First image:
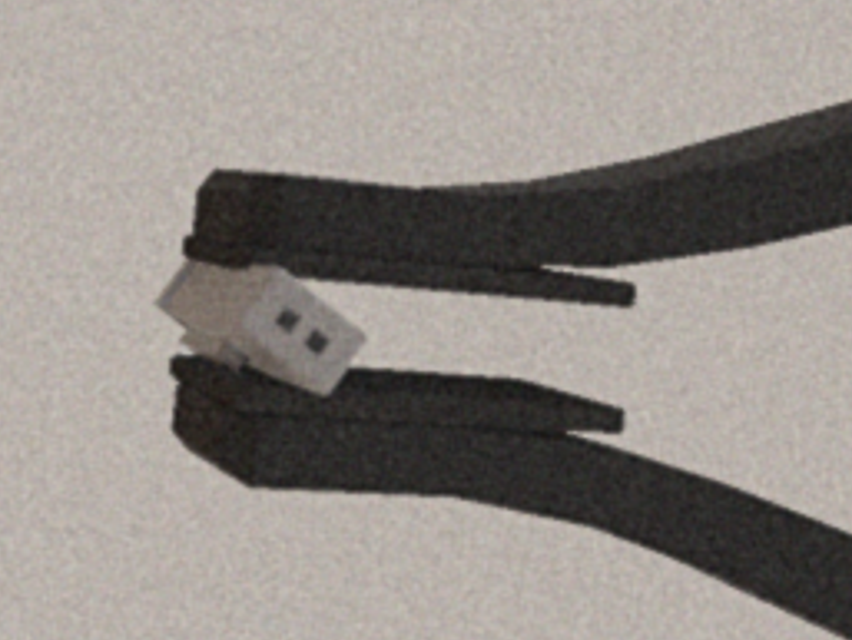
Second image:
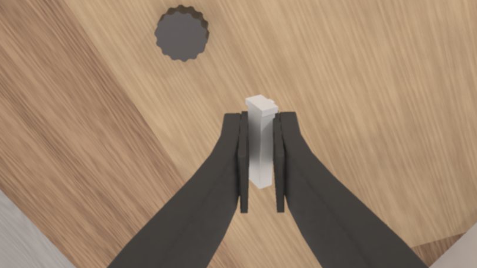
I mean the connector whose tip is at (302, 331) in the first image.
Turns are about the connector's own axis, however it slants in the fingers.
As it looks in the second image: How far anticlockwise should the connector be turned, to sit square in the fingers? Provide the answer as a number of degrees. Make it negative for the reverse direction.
-31.7

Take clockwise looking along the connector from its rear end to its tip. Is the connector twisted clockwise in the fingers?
No

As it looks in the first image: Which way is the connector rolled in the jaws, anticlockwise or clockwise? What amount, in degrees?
Clockwise, 31.7°

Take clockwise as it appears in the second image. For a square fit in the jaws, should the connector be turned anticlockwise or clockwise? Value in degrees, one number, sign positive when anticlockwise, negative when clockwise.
-31.7
